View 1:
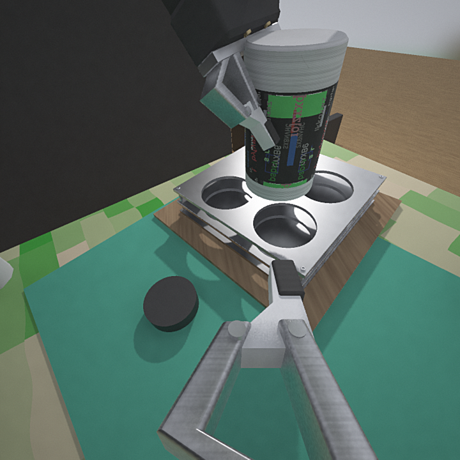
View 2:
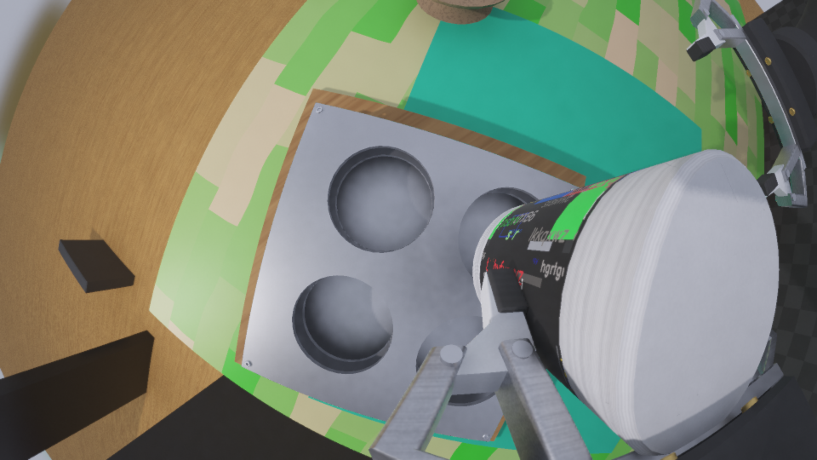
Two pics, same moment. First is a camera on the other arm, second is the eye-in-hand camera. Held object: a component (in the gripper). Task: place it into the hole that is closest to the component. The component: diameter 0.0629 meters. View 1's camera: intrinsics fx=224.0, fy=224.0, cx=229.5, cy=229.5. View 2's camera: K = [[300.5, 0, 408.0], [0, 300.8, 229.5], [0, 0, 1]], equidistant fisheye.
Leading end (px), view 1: (277, 181)
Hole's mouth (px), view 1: (284, 223)
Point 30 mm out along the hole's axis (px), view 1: (287, 202)
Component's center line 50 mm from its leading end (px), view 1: (283, 130)
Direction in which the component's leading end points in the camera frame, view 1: [0.06, 0.67, 0.74]
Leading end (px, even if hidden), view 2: (532, 268)
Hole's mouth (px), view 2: (509, 239)
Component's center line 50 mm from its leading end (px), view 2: (588, 281)
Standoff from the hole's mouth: 4.8 cm
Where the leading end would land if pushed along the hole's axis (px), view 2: (503, 260)
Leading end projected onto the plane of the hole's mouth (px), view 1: (273, 217)

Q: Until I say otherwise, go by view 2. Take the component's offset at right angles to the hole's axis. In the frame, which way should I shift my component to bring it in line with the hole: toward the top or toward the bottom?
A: top

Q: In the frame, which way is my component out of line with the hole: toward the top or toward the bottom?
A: bottom

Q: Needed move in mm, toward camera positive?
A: -3 mm

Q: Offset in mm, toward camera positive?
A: 3 mm
